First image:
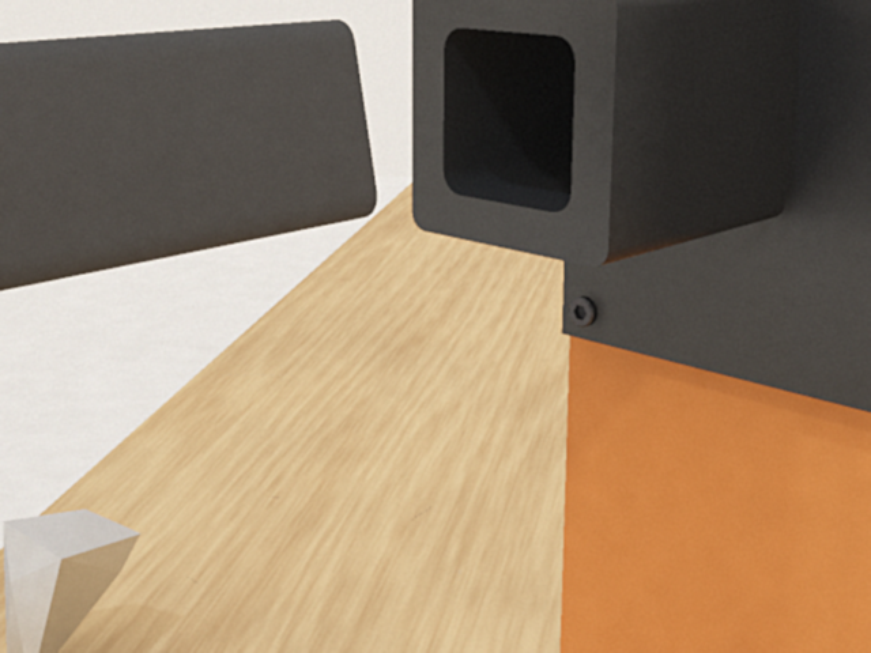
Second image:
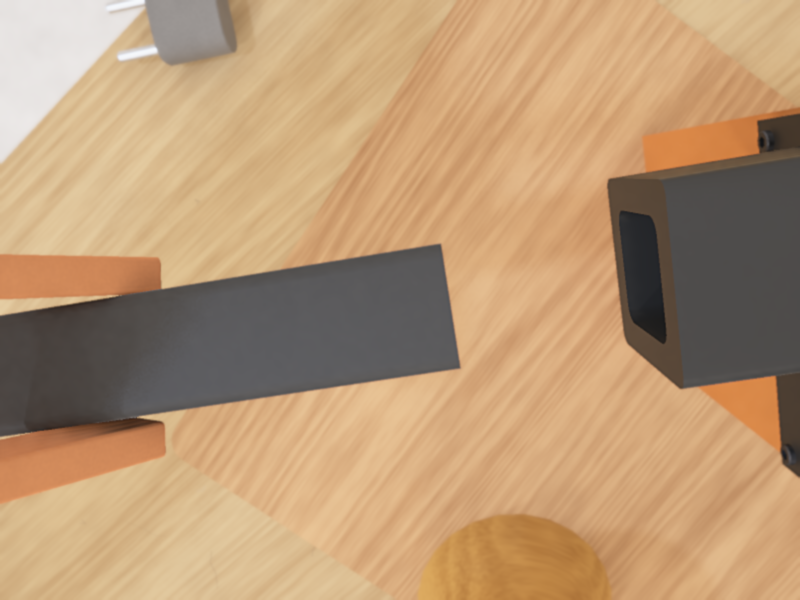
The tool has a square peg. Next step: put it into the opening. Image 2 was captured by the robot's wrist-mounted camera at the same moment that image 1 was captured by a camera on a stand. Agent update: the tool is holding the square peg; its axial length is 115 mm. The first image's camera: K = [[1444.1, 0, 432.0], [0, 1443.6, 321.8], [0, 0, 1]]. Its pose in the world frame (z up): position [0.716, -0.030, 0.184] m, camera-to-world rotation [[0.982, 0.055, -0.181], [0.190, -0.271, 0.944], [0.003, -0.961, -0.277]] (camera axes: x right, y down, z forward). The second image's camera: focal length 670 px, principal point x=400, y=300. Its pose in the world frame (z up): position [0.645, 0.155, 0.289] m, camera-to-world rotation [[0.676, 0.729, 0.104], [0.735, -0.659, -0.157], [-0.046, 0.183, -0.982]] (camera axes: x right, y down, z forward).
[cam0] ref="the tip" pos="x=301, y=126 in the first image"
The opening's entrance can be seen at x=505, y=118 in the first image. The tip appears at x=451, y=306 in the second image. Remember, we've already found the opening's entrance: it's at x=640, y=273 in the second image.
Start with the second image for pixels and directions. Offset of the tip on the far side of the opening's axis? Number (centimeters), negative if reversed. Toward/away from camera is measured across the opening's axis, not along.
-0.28
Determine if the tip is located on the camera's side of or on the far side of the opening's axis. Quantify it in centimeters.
0.28 cm to the camera's side
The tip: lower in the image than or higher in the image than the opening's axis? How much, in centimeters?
0.05 cm lower
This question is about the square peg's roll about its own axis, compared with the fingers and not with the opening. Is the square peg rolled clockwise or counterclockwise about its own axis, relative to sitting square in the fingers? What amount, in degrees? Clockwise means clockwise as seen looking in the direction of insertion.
3.0° counterclockwise
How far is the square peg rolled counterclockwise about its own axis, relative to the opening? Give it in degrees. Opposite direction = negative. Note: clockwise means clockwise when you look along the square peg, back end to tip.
11.5
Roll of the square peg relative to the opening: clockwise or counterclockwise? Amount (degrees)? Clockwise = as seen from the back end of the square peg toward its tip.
11.5° counterclockwise
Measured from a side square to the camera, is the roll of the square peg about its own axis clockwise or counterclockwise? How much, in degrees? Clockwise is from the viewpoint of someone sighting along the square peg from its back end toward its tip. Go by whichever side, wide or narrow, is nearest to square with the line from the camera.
0.3° counterclockwise
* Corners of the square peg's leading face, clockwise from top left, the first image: x=228, y=43, x=351, y=15, x=381, y=216, x=257, y=226
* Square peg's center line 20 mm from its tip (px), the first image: x=168, y=144
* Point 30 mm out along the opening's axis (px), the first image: x=350, y=142
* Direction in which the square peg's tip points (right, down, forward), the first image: [0.69, -0.20, 0.69]
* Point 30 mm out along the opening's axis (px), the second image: x=490, y=297
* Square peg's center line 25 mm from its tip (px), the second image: x=328, y=325
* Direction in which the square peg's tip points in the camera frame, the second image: [0.99, -0.16, -0.07]
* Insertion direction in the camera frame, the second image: [0.99, -0.16, -0.07]
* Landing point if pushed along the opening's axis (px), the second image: x=645, y=275
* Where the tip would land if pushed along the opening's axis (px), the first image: x=506, y=98
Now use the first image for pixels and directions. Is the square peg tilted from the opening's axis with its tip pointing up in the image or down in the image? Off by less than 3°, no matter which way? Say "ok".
ok
